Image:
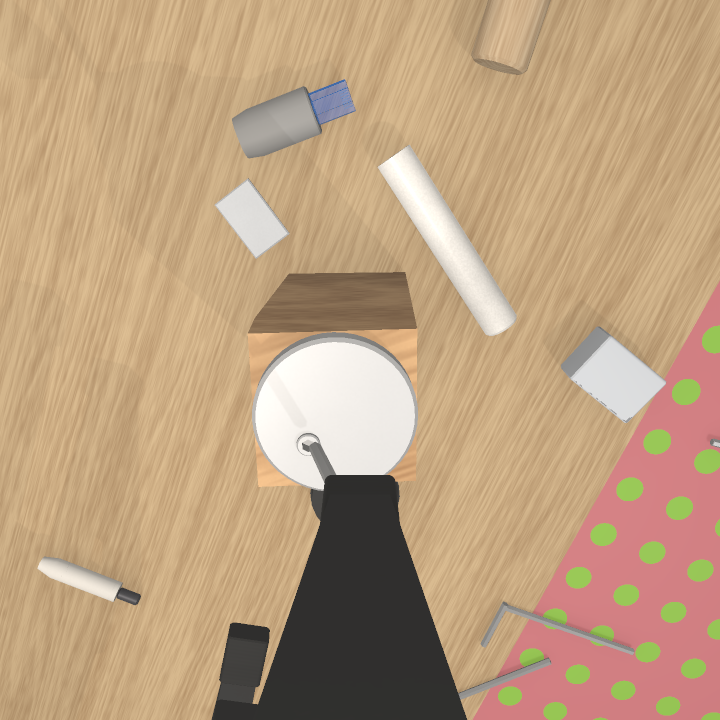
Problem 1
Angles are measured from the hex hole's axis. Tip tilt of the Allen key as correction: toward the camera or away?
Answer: As correction, the tip should be tilted 8° toward the camera.

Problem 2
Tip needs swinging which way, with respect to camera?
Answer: Toward the camera.

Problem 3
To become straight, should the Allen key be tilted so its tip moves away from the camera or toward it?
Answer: It should be tilted so its tip moves toward the camera.

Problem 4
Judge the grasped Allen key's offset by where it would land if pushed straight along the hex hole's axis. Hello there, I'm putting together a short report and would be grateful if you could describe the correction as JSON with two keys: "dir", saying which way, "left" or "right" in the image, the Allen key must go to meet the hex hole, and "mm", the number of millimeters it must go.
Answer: {"dir": "left", "mm": 1.9}

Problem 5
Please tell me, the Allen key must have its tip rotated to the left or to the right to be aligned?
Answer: To the right.

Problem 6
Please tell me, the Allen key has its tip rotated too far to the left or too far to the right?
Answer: Too far to the left.

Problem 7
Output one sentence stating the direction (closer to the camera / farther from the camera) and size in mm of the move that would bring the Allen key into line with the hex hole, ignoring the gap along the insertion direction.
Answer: Move it 1.9 mm farther from the camera.
